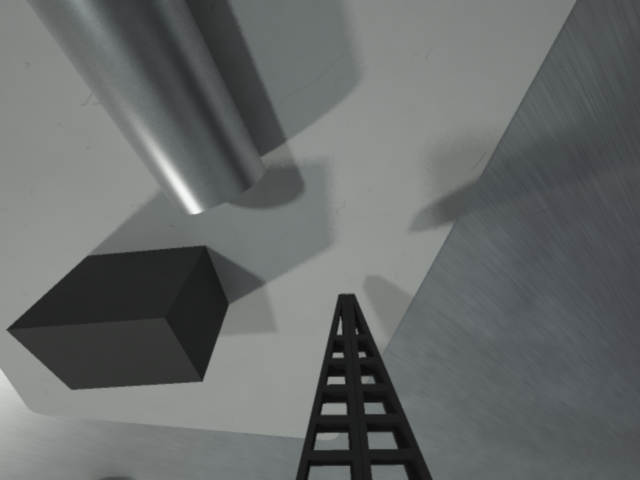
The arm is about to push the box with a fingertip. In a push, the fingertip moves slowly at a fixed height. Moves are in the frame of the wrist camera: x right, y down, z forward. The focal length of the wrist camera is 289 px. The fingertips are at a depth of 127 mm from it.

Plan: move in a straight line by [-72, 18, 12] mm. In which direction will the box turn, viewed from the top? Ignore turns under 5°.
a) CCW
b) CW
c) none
b

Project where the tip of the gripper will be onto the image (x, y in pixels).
[194, 332]

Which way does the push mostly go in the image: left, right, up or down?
left
